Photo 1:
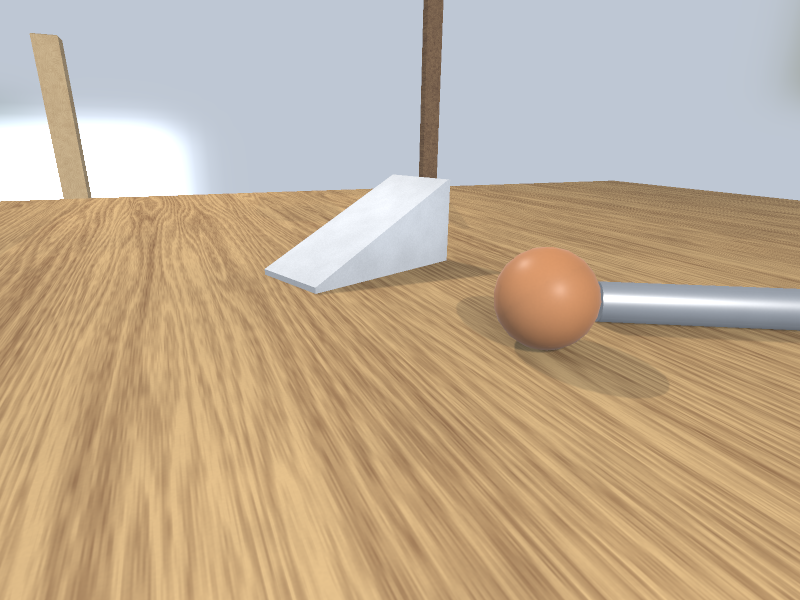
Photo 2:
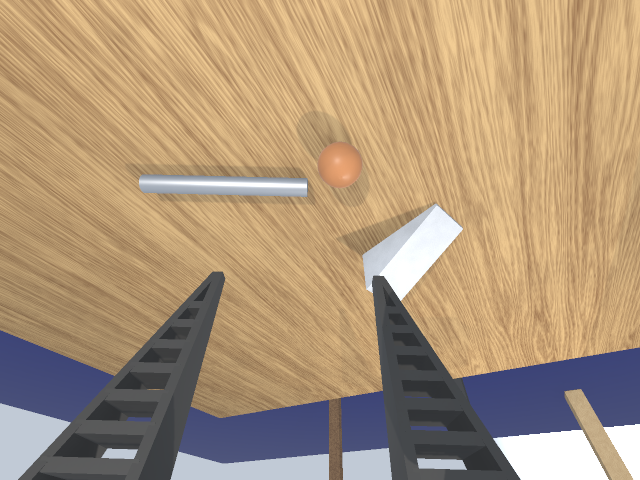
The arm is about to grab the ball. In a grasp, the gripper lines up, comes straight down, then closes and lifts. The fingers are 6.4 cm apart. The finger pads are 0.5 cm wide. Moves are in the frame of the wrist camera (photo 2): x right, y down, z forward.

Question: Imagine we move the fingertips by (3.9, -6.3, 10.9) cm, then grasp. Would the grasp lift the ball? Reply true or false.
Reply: false

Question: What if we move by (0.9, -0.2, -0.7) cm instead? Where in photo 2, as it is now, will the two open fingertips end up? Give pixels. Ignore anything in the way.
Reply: (240, 272) and (397, 276)

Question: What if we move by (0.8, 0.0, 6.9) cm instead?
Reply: (270, 262) and (366, 265)
